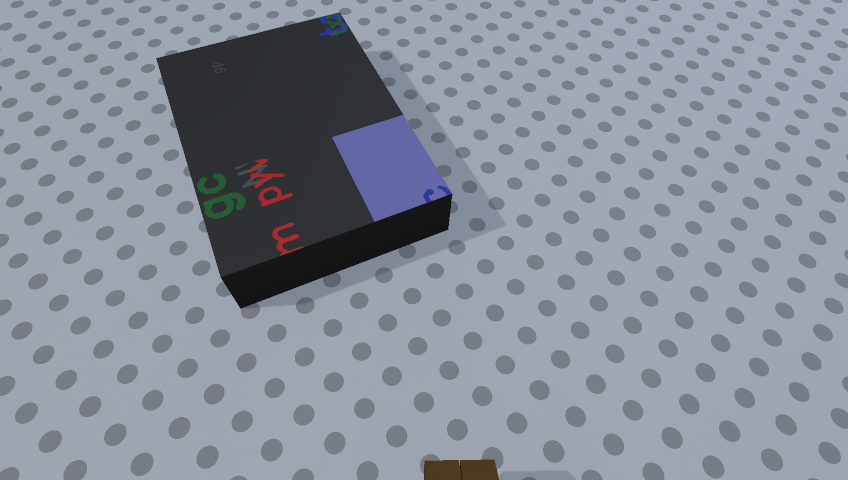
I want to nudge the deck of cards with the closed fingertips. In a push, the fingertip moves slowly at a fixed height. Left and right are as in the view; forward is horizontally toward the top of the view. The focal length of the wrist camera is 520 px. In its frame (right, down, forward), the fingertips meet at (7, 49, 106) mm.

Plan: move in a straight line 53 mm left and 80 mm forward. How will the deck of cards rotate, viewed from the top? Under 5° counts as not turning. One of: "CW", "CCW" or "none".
CW

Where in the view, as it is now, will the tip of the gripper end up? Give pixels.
(261, 172)

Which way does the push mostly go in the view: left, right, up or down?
up
